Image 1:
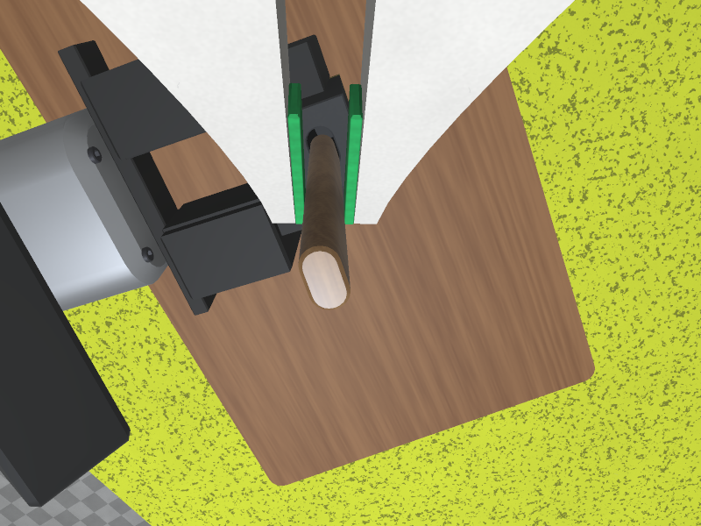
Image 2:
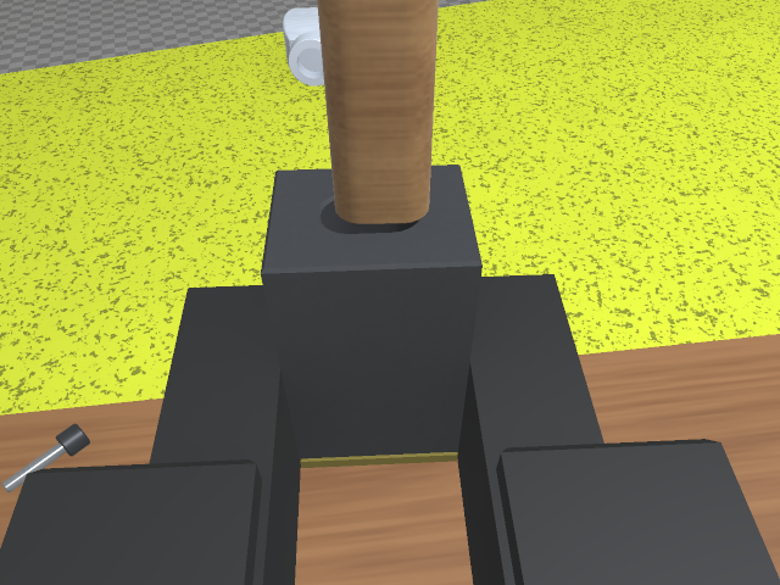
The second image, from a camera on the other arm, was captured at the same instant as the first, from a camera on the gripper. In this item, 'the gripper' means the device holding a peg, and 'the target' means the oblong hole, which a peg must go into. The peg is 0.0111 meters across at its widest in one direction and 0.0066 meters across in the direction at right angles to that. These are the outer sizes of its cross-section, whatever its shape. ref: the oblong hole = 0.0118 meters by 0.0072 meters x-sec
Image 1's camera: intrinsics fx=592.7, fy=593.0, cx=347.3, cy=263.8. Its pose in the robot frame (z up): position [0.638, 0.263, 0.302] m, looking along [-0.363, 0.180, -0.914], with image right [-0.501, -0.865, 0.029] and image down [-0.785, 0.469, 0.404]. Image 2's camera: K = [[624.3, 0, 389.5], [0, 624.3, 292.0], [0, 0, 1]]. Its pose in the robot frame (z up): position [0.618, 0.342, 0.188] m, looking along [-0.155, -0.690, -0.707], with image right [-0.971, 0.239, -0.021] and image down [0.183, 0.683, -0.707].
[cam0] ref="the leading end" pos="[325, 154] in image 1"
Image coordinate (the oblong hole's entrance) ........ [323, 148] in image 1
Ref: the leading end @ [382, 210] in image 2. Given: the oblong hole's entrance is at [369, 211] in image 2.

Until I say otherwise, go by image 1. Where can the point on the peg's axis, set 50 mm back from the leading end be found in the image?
[324, 217]

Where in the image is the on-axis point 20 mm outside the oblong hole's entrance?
[322, 168]

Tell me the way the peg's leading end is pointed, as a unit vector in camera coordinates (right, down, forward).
[-0.03, -0.42, 0.91]

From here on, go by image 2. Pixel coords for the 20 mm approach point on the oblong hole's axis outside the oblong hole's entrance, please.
[363, 45]

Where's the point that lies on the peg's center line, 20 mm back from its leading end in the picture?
[378, 43]

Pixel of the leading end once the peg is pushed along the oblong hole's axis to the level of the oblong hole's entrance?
[382, 211]

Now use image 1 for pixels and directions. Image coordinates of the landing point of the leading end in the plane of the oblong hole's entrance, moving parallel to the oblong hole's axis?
[325, 154]

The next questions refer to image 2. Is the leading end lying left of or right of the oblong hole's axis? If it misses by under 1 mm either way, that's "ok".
right

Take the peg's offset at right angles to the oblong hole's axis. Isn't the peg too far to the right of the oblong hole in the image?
Yes

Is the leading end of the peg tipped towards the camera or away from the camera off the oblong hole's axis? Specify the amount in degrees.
0°

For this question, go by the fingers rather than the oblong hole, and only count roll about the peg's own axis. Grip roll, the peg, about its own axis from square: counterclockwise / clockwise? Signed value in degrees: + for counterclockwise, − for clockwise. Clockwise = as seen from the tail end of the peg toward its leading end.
18

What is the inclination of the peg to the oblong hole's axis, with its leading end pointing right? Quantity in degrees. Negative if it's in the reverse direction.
0

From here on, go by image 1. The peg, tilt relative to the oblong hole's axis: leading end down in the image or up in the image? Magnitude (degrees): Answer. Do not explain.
0°

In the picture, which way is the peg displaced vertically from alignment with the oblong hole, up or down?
Down

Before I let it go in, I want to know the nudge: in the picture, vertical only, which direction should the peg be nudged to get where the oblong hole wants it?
Up
